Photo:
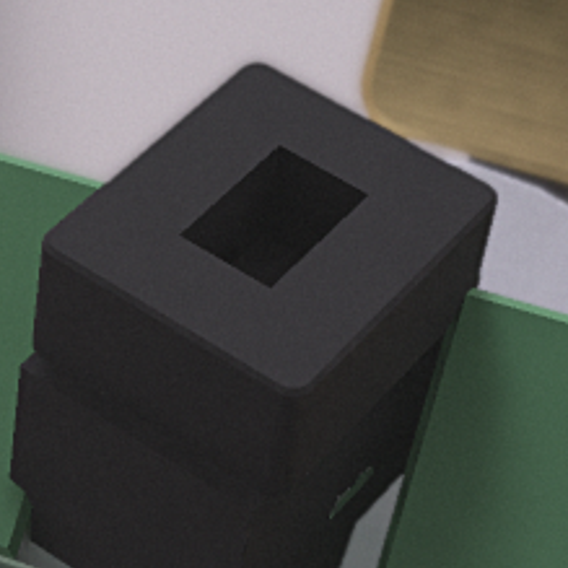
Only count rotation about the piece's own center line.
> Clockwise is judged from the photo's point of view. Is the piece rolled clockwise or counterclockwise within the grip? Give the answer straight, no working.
clockwise
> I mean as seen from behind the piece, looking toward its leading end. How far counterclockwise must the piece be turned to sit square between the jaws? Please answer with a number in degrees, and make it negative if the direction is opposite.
-18
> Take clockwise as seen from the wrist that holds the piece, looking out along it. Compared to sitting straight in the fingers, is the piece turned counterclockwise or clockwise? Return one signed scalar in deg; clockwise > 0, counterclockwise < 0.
-18
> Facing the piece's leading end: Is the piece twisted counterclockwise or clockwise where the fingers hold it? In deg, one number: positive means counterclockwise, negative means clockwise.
-18
